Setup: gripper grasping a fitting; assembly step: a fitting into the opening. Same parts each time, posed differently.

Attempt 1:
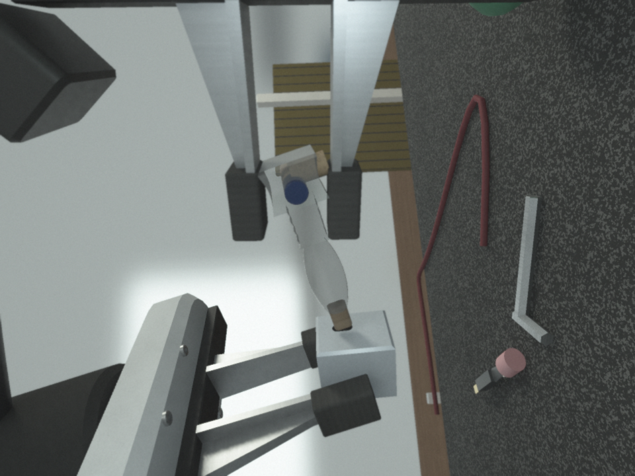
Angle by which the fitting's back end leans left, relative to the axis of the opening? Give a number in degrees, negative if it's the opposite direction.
+10
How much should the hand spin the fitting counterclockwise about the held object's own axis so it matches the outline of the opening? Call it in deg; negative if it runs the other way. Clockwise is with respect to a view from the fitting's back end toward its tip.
-7
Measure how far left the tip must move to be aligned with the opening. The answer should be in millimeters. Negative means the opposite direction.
+0.6
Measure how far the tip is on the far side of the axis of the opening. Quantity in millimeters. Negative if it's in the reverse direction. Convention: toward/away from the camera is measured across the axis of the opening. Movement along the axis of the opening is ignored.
-1.9
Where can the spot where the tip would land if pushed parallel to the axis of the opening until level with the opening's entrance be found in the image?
(344, 330)
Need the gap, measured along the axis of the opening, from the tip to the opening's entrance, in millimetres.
2.2 mm

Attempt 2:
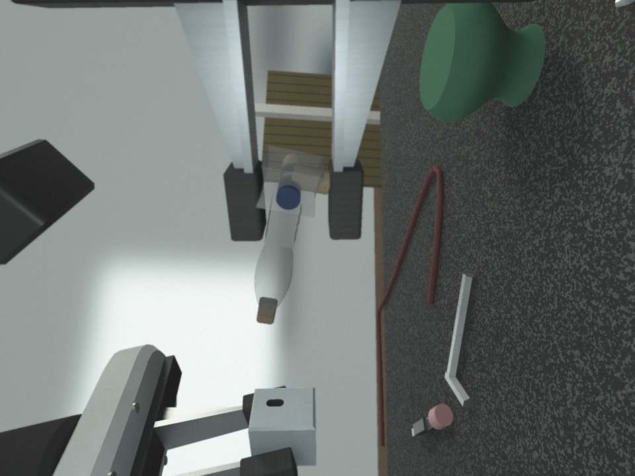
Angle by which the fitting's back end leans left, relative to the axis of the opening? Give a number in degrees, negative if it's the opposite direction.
-11
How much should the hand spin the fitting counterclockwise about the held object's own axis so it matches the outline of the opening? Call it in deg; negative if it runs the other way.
0
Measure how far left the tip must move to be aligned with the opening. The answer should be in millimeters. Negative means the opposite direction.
-1.2
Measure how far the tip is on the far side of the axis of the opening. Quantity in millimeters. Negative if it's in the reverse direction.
-1.4
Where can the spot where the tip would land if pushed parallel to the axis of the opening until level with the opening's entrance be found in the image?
(272, 405)
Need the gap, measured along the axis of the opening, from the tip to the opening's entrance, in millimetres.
46.7 mm

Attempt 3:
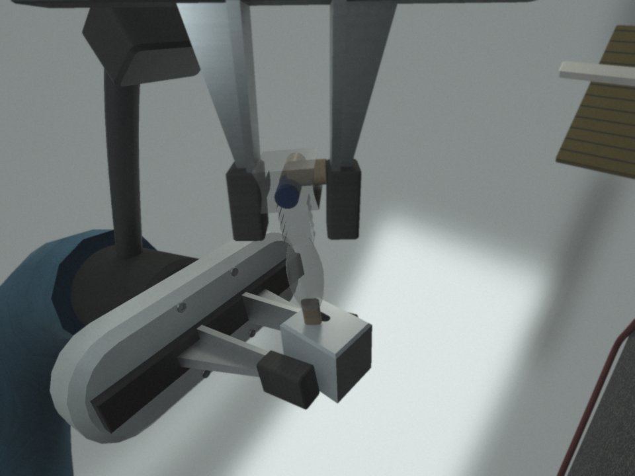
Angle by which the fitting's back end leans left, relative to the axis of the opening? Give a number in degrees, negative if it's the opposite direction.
+4
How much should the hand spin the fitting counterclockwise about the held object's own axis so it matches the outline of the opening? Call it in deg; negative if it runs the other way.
-37
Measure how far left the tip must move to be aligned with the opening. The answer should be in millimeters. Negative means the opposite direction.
-3.4
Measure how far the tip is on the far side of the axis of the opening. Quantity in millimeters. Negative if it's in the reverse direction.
-3.5
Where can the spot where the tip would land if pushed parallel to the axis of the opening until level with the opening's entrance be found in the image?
(313, 322)
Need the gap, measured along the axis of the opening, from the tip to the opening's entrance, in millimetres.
0.4 mm
